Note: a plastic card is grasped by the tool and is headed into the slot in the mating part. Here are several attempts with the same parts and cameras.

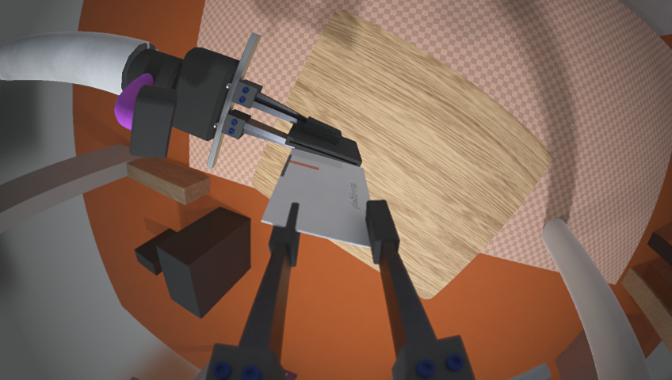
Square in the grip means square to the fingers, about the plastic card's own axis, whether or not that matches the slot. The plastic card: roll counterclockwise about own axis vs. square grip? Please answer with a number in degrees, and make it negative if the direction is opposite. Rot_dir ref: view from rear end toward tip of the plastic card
-18.4
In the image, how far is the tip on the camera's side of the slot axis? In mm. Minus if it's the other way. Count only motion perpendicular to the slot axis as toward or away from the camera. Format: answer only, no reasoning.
-1.2
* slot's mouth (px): (324, 152)
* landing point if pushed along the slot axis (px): (328, 154)
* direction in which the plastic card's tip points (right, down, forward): [0.00, -0.50, 0.87]

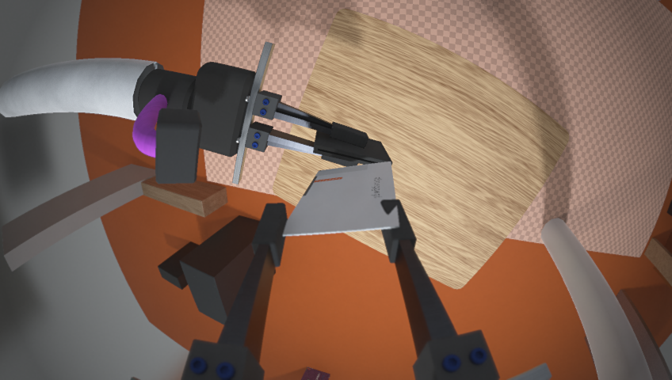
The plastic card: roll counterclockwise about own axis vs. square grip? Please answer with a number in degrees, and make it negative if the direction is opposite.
+9.7
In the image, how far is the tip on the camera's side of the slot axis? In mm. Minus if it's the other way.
-4.7
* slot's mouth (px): (353, 157)
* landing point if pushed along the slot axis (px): (353, 163)
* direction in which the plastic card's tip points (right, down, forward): [0.16, -0.41, 0.90]

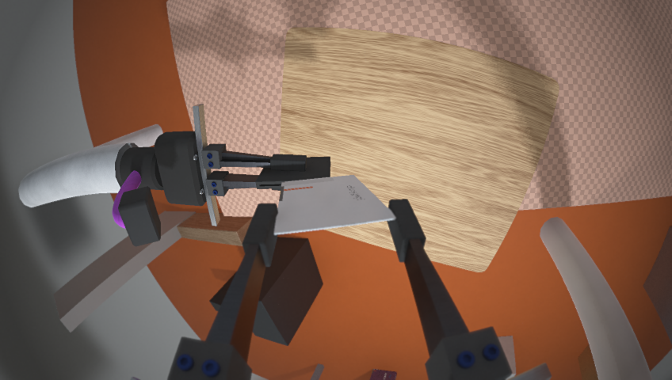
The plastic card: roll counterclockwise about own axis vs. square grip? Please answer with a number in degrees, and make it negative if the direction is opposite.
+2.1
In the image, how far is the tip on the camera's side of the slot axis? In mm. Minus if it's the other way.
+13.8
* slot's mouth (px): (292, 184)
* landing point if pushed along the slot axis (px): (318, 174)
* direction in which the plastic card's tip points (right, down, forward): [-0.16, -0.28, 0.95]

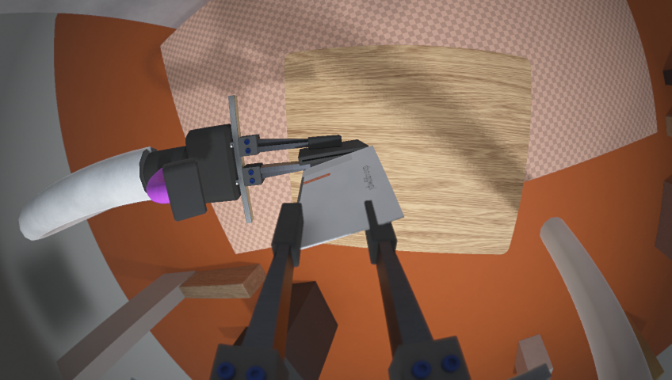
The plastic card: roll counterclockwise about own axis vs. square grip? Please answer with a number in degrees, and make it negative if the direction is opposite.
+19.6
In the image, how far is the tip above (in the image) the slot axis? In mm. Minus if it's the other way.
+2.9
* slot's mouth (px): (334, 155)
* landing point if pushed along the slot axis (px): (333, 152)
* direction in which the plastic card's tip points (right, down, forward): [-0.03, -0.50, 0.87]
